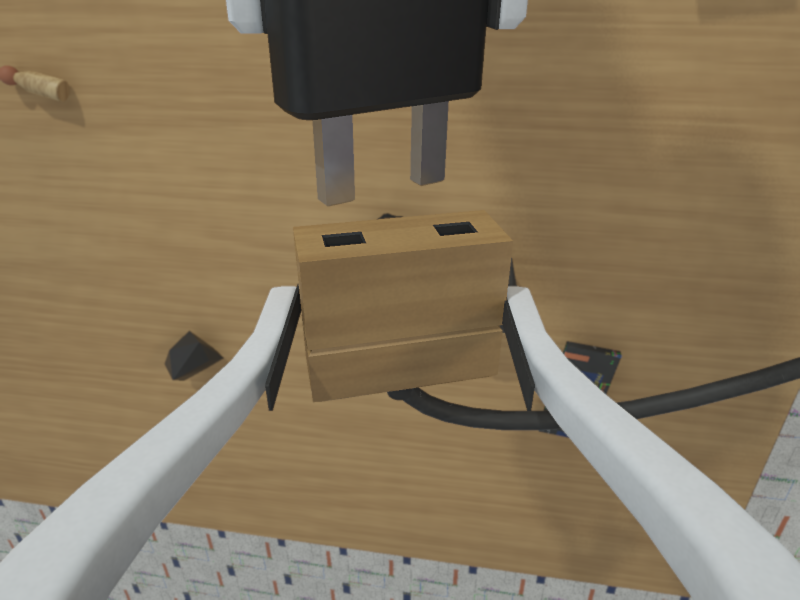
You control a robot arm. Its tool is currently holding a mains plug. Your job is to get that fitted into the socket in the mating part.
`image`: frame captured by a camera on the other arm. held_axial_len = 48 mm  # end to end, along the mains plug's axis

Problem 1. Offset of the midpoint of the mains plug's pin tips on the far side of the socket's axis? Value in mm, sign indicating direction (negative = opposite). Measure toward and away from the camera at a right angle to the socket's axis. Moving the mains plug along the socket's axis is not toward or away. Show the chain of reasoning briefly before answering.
Tip at (383, 191), socket at (400, 233)
Gap along the axis ≈ 3.6 mm
Pushed straight in, it lands at (384, 207)
Its miss has a component of 25.9 px away from the camera
Scale that way ≈ 1.98 px/mm
Offset = 25.9 / 1.98 = 13.1 mm
Final answer: 13.1

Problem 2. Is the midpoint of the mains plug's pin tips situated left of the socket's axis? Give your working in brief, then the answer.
Tip at (383, 191), socket at (400, 233)
Gap along the axis ≈ 3.6 mm
Pushed straight in, it lands at (384, 207)
Its miss has a component of 16.4 px left
Scale that way ≈ 4.95 px/mm
Offset = 16.4 / 4.95 = 3.3 mm
Final answer: yes

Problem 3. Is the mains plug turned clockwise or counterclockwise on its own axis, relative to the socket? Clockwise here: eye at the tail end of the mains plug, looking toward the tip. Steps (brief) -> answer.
Across its tip, its midline runs from (322, 204) to (439, 179)
Matched to the socket, that would run from (315, 196) to (448, 186)
So it's rolled about 19° counterclockwise
Final answer: counterclockwise
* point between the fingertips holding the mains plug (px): (383, 29)
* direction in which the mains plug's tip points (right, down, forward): [-0.01, 0.85, 0.52]
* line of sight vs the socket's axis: 65°
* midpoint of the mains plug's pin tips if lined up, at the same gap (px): (400, 216)
